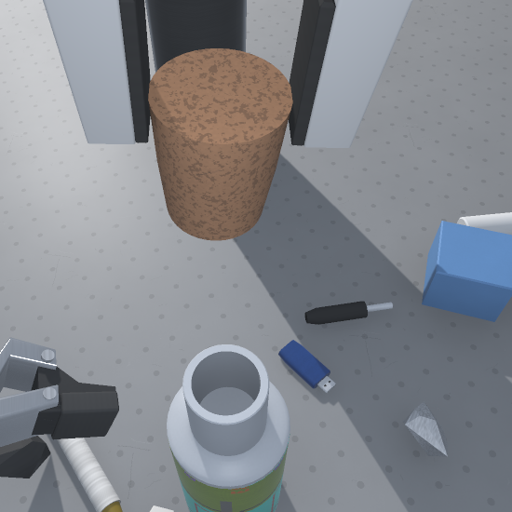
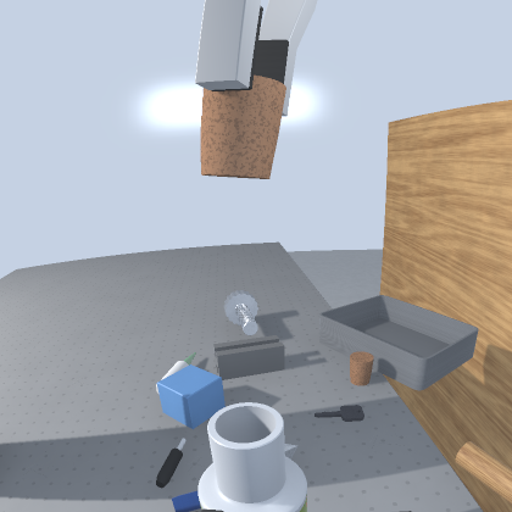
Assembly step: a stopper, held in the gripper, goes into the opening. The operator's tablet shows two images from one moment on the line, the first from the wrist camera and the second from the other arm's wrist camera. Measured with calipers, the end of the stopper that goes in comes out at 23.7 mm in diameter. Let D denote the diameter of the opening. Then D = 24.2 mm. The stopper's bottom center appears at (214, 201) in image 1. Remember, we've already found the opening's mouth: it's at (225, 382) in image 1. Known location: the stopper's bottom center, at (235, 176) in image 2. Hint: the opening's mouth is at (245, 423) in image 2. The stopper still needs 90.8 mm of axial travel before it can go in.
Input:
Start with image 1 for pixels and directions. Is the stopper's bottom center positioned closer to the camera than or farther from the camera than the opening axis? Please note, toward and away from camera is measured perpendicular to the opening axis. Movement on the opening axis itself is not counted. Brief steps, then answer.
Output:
Image 1: bottom at (214, 201), opening at (225, 382)
Image 2: bottom at (235, 176), opening at (245, 423)
Let g be the gap along the axis, d the offset away from image 1's camera, and s the offset to the right in image 1
s ≈ 0.0 mm
In image 1 it looks 38.2 mm out along the axis: 0.44 g + 0.9 d = 38.2
In image 2 it looks 72.2 mm out along the axis: 0.8 g + 0.23 d + 0.56 s = 72.2
Solving: g = 90.8 mm, d = -2.0 mm
Answer: Closer
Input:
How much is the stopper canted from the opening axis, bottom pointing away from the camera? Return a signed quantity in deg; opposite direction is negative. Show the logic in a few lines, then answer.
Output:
If it were straight, the stopper would be seen about 45° from end-on
It's seen about 40° from end-on
Its back end leans 45 - 40 = 5° closer to the camera, so its bottom points farther from the camera
Answer: 5
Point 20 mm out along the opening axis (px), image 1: (224, 354)
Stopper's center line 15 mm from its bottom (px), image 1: (217, 152)
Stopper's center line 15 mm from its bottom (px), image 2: (240, 129)
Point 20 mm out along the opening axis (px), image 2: (241, 379)
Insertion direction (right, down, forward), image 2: [-0.01, 0.91, 0.42]
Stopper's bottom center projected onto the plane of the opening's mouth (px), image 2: (249, 424)
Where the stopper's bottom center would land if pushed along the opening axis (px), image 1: (226, 386)
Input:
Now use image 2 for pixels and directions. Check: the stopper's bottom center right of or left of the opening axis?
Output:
Right
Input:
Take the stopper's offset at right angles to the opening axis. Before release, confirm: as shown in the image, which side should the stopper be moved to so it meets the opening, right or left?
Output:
Left
